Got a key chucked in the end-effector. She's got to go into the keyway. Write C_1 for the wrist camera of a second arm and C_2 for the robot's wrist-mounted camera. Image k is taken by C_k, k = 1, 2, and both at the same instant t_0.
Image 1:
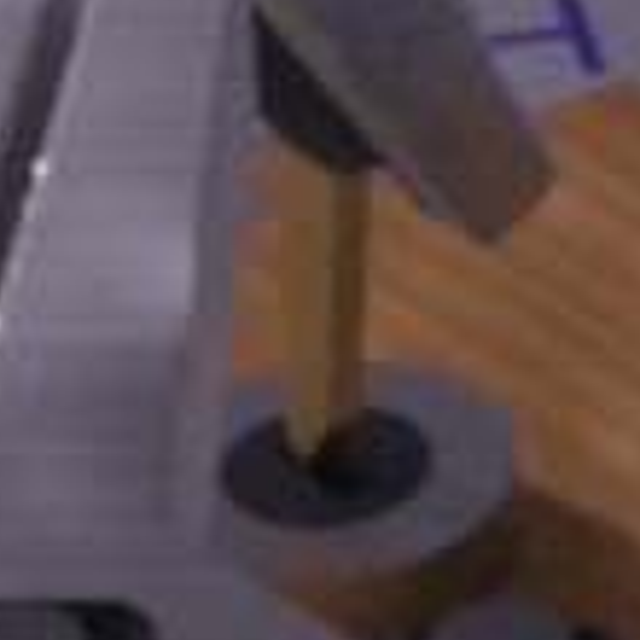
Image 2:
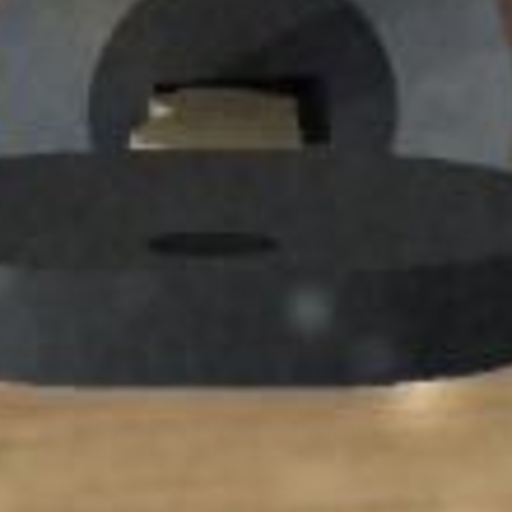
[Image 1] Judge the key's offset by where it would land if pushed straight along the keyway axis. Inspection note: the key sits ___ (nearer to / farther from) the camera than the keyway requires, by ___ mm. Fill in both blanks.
Farther from, 1.1 mm
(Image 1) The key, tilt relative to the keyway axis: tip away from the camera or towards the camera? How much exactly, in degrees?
towards, 8°
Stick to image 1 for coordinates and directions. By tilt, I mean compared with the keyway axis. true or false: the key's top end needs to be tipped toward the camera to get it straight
true
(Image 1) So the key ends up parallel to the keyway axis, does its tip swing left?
no
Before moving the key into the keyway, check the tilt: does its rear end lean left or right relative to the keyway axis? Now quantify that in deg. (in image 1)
right, 7°
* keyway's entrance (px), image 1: (326, 464)
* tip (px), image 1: (315, 449)
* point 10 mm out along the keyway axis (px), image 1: (312, 315)
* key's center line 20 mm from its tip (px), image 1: (326, 121)
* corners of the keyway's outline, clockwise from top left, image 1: (274, 446), (316, 428), (380, 482), (337, 501)
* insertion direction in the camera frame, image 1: [0.04, 0.91, 0.42]
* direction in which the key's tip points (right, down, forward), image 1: [-0.06, 0.96, 0.28]
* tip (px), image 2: (212, 117)
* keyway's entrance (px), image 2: (242, 112)
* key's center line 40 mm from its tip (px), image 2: (212, 327)
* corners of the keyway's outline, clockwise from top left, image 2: (154, 82), (328, 72), (331, 142), (156, 152)
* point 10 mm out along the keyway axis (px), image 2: (263, 197)
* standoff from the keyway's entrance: 0.4 mm
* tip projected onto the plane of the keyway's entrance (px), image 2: (211, 113)
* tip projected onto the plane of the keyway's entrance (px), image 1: (315, 454)
